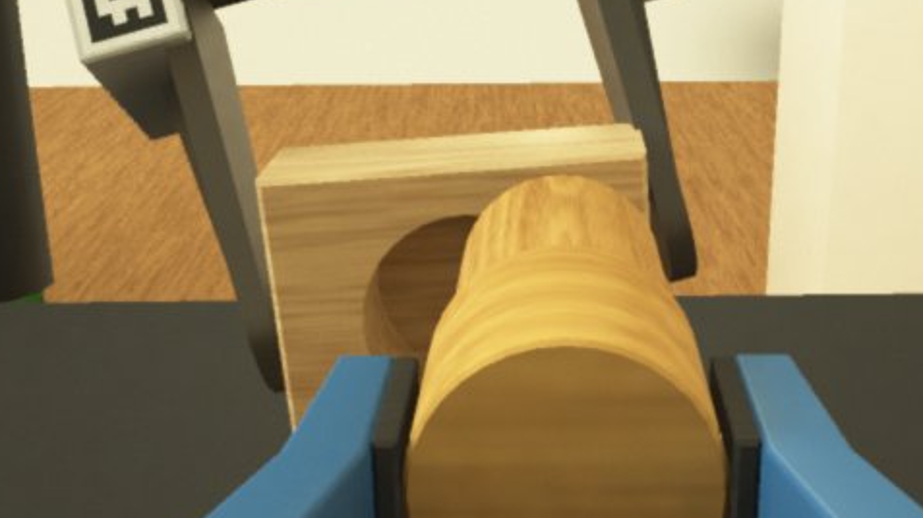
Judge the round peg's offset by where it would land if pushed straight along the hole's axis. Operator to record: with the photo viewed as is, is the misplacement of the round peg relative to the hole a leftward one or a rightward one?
Rightward
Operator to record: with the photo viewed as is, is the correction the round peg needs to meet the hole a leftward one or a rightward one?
Leftward
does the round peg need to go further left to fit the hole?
yes
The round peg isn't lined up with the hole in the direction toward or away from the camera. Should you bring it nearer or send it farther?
Farther
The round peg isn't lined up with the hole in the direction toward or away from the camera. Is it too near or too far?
Too near
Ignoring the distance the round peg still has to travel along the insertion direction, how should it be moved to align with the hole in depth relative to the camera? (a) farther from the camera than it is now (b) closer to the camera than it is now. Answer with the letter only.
a
